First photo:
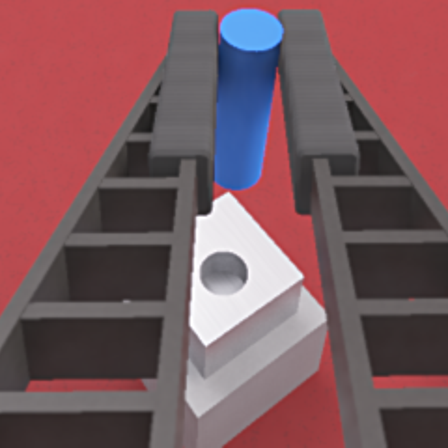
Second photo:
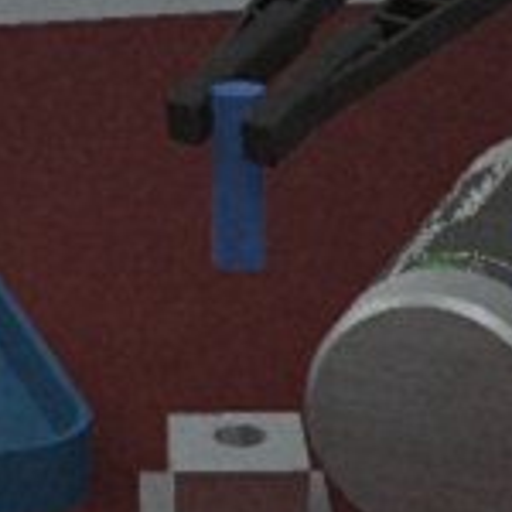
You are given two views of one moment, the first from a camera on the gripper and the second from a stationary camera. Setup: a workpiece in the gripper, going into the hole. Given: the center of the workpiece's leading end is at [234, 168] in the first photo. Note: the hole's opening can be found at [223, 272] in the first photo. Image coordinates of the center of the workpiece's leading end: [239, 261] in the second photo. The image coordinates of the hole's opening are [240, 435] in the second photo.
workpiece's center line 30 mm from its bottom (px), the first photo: [248, 53]
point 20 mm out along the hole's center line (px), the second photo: [241, 341]
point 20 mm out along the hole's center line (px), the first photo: [226, 218]
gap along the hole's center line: 36.5 mm
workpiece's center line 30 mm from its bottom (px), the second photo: [238, 115]
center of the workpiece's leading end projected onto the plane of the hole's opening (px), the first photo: [227, 274]

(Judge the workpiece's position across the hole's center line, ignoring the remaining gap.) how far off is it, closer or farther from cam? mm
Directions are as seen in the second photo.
farther, 0.9 mm

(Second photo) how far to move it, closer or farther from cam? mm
closer, 0.9 mm
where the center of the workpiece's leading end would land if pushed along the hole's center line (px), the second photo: [237, 434]

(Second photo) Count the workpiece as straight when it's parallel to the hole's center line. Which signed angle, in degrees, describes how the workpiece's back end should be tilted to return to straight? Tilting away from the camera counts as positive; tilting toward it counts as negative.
-2°
